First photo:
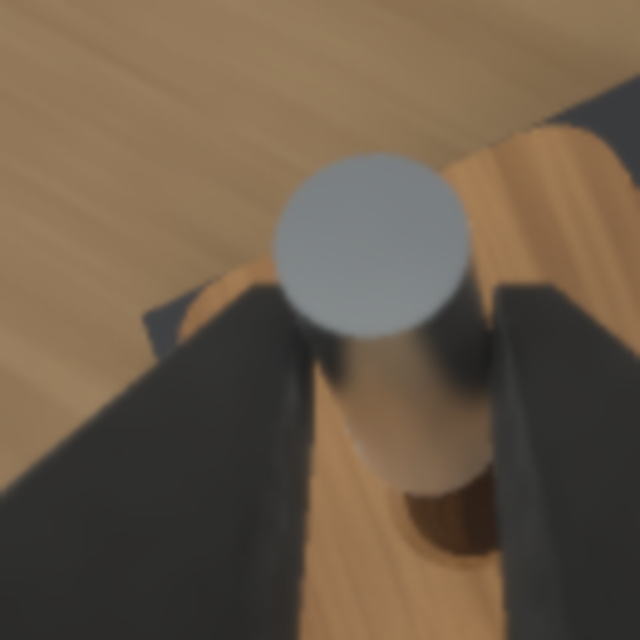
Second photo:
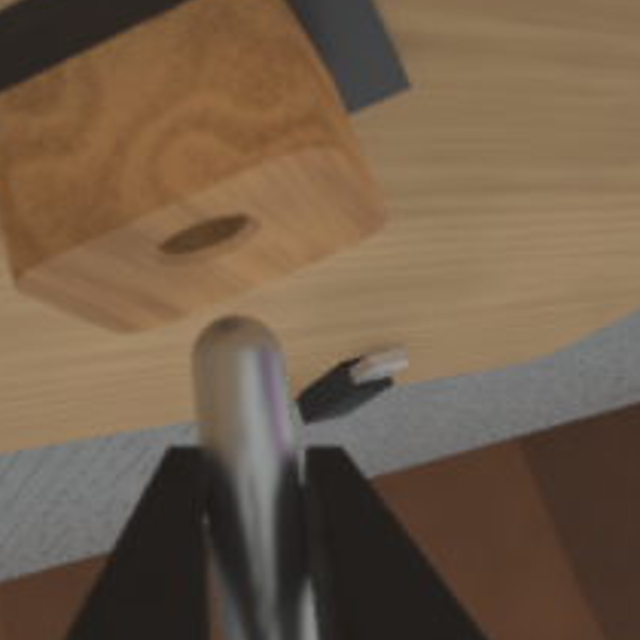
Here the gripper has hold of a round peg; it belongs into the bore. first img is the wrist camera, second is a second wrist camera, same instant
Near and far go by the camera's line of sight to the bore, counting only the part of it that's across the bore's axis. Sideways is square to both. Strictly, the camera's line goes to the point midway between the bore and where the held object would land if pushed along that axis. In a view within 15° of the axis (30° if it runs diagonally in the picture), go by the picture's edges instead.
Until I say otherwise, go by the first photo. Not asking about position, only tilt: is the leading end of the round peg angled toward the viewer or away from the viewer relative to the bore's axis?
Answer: away
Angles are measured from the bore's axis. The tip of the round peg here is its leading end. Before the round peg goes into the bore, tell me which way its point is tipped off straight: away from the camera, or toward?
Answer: Away
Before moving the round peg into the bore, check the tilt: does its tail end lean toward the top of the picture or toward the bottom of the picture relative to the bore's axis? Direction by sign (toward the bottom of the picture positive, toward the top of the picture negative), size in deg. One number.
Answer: -12
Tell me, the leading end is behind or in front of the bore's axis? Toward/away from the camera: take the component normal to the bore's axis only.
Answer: behind
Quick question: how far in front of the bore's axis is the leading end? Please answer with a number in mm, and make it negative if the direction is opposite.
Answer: -1.1
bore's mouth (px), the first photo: (468, 484)
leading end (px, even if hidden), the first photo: (433, 440)
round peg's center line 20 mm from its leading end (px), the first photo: (402, 343)
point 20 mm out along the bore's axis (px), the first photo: (386, 440)
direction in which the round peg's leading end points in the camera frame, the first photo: [0.11, 0.32, 0.94]
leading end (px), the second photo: (231, 316)
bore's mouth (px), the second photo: (206, 241)
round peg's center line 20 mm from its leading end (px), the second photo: (253, 499)
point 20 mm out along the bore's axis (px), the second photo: (264, 409)
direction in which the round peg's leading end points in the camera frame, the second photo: [-0.11, -0.97, 0.24]
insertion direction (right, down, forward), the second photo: [-0.30, -0.89, 0.34]
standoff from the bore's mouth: 8.6 mm
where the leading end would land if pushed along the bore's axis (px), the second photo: (208, 247)
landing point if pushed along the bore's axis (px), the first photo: (465, 459)
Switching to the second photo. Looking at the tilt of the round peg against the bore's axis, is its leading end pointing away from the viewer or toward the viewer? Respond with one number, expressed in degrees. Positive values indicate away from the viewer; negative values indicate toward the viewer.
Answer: -6
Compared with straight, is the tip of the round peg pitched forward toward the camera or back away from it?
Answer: The tip is pitched forward toward the camera.
